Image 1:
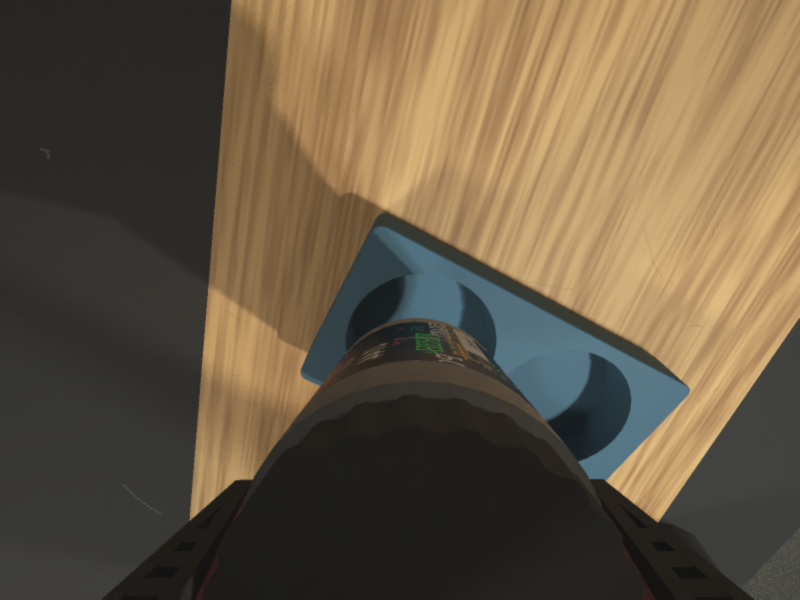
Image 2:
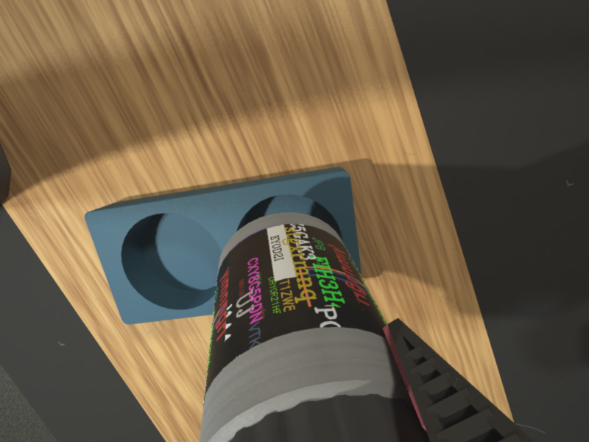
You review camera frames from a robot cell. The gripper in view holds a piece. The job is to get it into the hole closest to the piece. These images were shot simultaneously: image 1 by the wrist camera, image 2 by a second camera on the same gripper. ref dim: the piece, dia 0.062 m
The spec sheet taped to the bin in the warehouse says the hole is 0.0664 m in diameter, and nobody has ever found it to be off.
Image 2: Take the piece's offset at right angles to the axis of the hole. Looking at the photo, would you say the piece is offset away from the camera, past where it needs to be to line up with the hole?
No
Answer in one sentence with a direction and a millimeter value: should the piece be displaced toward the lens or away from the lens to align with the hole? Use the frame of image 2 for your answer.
It should be displaced 4 mm away from the lens.
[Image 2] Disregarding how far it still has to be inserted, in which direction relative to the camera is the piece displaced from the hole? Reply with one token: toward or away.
toward
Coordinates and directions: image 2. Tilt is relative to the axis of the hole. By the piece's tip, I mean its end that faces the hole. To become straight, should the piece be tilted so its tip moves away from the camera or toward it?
It should be tilted so its tip moves away from the camera.
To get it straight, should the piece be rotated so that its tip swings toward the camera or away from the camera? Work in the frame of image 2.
Away from the camera
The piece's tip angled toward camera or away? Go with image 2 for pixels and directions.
toward
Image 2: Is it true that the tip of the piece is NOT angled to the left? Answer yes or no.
no
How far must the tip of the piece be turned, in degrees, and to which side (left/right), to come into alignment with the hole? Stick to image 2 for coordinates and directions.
14 degrees, right
